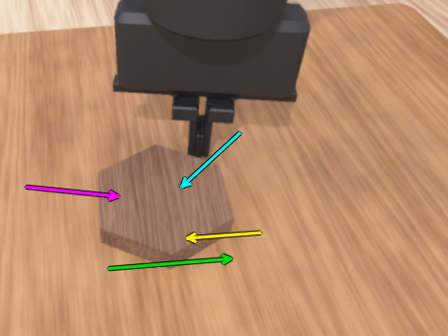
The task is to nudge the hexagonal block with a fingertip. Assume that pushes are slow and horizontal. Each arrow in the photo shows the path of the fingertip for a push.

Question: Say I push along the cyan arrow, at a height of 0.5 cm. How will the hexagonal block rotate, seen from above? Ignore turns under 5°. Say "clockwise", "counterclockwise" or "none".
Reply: none
